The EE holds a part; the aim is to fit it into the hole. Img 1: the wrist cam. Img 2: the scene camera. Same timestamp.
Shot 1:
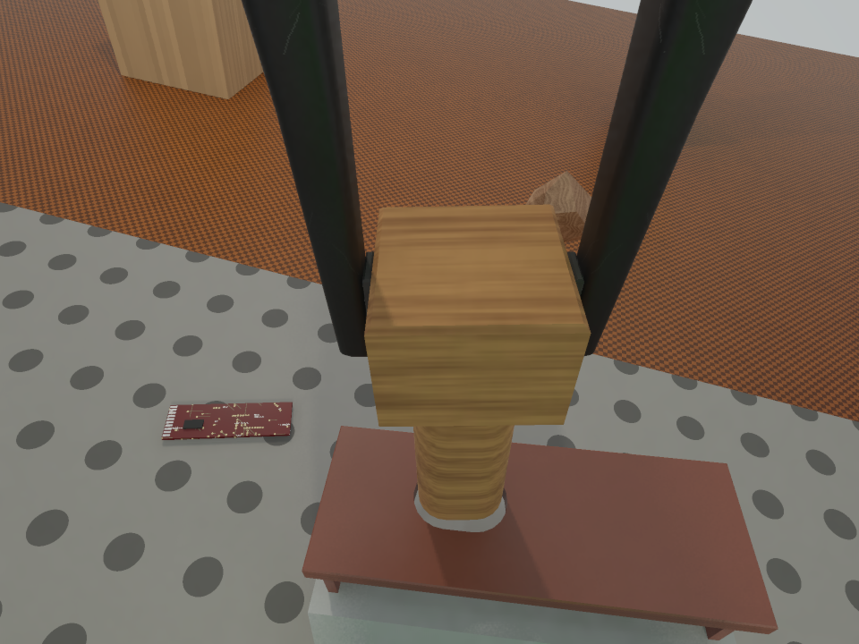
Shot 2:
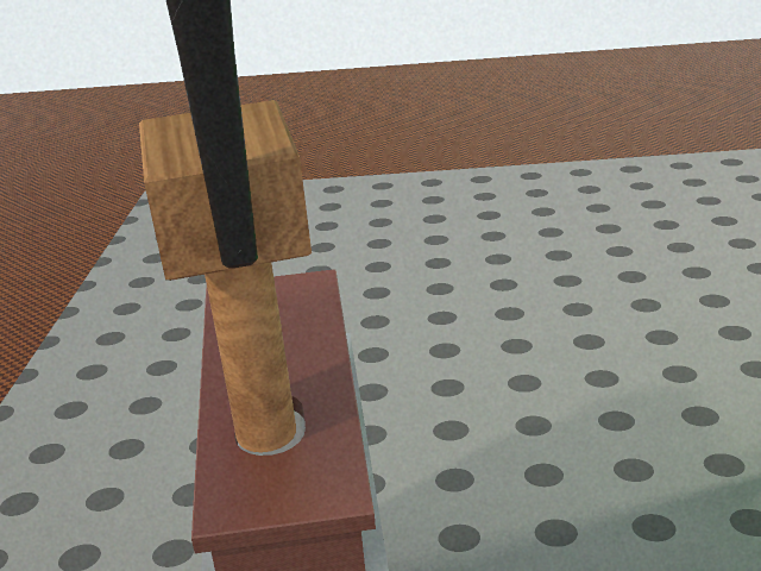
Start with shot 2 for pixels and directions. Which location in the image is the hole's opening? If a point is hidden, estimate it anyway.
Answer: (269, 422)
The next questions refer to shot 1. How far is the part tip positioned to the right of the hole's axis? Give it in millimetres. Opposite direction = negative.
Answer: -0.2
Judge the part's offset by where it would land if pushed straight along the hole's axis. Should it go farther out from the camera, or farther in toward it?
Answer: Farther in toward the camera, 1.4 mm.
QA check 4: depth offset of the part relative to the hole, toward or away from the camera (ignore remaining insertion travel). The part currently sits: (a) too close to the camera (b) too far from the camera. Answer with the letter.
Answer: b
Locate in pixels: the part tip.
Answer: (460, 492)
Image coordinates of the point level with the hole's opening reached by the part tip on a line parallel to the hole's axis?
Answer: (459, 492)
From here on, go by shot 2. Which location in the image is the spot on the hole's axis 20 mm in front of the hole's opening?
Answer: (260, 362)
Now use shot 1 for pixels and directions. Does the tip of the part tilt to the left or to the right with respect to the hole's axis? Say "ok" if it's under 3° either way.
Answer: ok
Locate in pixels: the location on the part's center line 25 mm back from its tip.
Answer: (462, 445)
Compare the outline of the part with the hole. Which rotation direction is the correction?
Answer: Clockwise
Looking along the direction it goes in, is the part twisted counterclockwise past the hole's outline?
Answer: Yes.
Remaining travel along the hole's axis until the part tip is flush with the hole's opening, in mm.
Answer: 0.4 mm
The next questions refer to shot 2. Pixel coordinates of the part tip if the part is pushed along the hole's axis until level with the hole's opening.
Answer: (264, 424)
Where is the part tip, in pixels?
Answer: (264, 423)
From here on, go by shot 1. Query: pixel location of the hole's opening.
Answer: (460, 497)
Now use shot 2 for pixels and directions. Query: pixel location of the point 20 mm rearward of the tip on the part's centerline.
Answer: (254, 363)
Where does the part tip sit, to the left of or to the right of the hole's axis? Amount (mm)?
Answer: 1.4 mm left
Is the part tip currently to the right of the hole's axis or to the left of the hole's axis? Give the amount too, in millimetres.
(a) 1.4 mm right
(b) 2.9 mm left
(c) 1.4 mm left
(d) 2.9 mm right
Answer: c
